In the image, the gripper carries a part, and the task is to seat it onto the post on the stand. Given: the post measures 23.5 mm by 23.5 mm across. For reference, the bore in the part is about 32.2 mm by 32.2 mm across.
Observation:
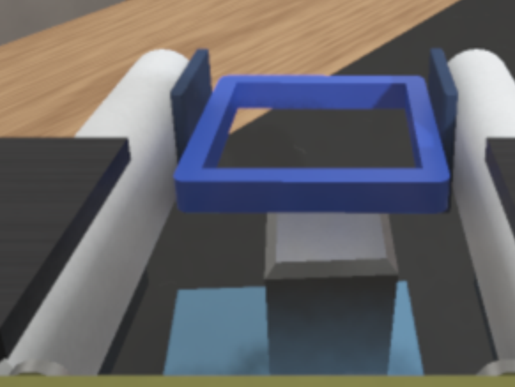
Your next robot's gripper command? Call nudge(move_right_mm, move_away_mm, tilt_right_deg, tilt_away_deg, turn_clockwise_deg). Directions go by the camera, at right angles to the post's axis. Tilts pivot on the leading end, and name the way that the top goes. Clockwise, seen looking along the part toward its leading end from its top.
nudge(2.2, 1.7, 2, -10, -5)
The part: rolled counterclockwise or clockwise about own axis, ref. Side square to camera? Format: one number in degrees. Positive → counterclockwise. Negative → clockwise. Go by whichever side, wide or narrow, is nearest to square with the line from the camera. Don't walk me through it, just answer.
-3.1
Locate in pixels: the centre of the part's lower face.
[317, 148]
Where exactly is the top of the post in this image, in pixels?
[329, 220]
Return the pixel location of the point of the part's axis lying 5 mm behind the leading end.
[317, 122]
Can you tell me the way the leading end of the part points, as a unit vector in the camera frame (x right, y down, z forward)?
[0.00, 0.92, 0.38]
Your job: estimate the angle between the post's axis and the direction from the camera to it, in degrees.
45.1°
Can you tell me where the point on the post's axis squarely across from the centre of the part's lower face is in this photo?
[330, 142]
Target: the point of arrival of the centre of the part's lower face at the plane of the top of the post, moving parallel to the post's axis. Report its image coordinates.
[317, 226]
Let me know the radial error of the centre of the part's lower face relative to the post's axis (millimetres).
2.8 mm
